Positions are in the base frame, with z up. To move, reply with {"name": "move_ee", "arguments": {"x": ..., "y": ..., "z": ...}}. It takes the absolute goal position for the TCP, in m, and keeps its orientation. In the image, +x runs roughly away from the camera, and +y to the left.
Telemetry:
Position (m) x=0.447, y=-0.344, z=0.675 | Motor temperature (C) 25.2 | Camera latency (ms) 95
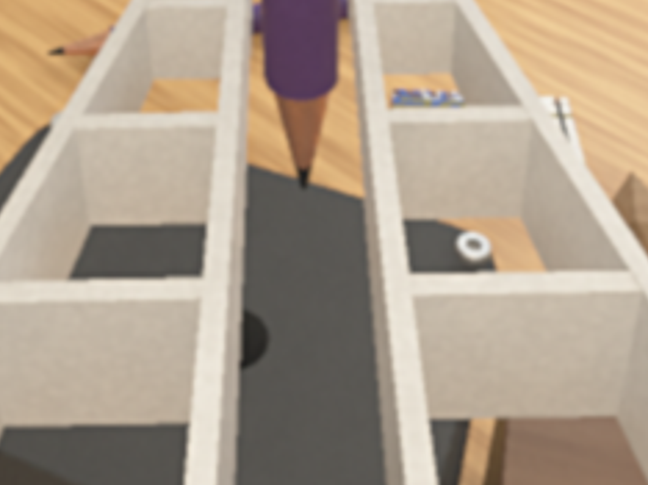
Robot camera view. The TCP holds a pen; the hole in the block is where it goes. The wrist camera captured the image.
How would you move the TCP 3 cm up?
{"name": "move_ee", "arguments": {"x": 0.447, "y": -0.344, "z": 0.705}}
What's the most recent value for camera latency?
95 ms
